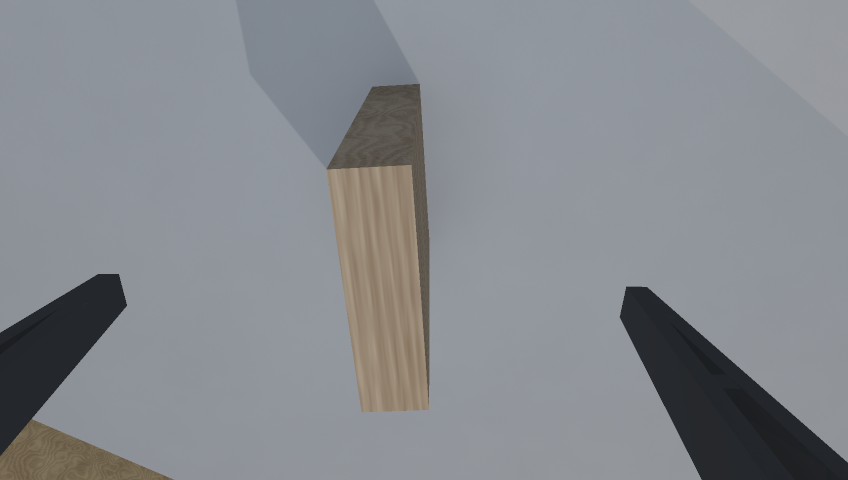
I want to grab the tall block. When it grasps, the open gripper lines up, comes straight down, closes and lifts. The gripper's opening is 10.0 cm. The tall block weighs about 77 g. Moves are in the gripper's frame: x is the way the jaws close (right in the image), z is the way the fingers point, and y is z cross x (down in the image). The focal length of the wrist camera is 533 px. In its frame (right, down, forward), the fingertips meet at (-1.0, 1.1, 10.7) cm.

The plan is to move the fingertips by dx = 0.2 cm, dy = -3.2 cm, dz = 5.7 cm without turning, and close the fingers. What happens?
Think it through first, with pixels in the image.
Open fingertips: (214, 78) and (584, 87)
Their height above the table: 6.3 cm
Way in: clear.
Between the pads: nothing. They close 0.7 cm to the side of it.
Answer: The fingers miss it, and close on air.

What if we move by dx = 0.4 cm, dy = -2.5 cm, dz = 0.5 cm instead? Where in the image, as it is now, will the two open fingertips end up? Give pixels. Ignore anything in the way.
(127, 163) and (659, 175)

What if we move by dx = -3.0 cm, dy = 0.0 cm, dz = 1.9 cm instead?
(36, 243) and (465, 253)
